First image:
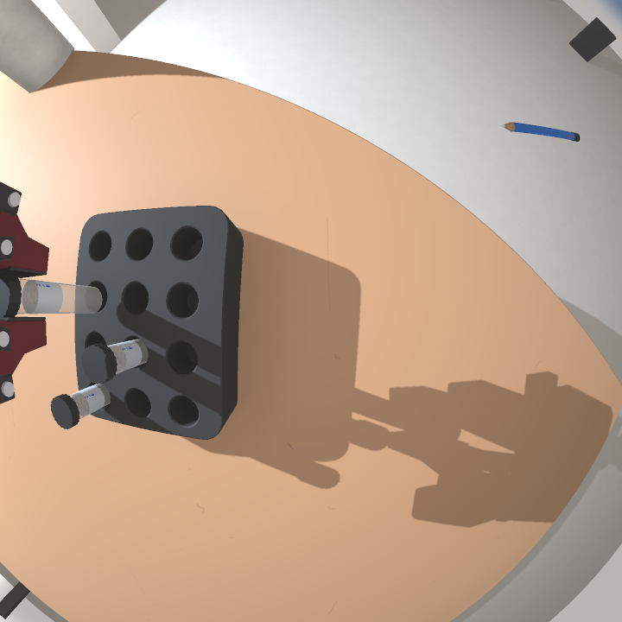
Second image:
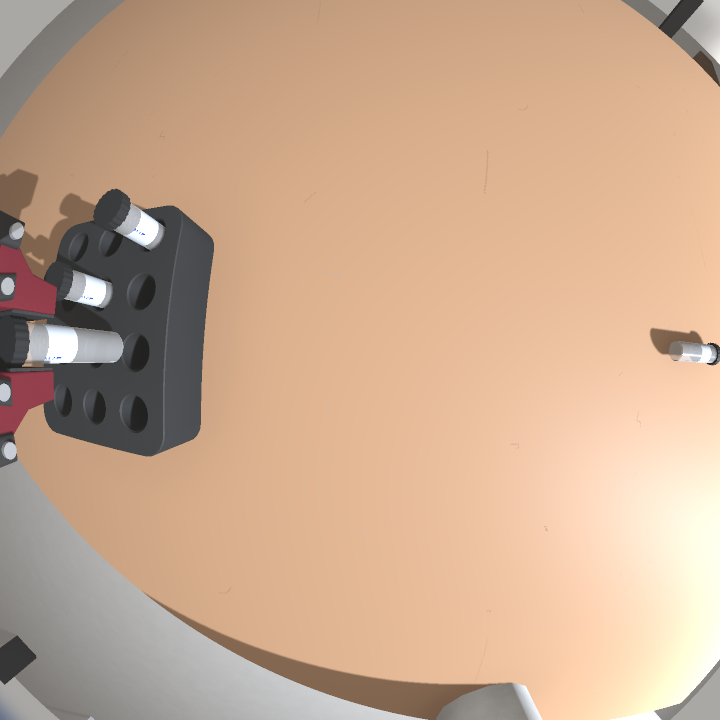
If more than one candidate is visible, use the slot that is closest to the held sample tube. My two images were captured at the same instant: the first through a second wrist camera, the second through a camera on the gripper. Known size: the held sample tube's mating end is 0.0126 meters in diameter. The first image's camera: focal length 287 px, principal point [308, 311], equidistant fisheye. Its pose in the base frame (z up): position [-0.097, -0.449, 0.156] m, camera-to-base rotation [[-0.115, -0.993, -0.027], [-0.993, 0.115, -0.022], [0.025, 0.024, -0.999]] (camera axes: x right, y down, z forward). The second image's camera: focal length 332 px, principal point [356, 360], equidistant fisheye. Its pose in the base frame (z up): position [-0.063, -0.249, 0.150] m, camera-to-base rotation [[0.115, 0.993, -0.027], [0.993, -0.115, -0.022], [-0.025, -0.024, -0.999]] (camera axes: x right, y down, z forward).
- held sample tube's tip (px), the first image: [94, 300]
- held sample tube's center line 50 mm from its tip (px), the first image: [11, 295]
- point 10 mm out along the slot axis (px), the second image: [120, 351]
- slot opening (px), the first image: [95, 296]
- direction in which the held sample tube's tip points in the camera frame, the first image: [0.00, 0.00, 1.00]
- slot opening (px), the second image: [134, 352]

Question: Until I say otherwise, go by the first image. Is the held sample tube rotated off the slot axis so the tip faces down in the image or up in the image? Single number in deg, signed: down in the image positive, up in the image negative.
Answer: 1

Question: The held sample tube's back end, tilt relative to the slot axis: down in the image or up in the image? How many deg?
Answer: up, 1°
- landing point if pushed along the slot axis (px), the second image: [125, 348]
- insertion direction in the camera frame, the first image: [-0.02, -0.02, 1.00]
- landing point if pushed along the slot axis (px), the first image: [103, 300]
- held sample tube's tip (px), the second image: [113, 347]

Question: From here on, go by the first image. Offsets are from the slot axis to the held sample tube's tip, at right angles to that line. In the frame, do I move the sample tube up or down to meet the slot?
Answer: up

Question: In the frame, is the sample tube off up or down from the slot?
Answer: down
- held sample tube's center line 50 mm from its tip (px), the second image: [17, 342]

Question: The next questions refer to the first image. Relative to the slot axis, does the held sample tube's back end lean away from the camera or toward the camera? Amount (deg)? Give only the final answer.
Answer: away, 1°
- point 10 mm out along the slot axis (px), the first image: [83, 296]

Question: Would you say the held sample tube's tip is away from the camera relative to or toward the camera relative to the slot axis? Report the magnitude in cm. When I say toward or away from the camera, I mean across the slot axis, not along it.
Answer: toward, 0.6 cm

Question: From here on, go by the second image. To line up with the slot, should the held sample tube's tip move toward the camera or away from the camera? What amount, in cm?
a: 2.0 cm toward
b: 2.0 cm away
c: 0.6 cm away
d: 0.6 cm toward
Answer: d

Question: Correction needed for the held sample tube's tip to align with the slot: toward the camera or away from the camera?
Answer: toward
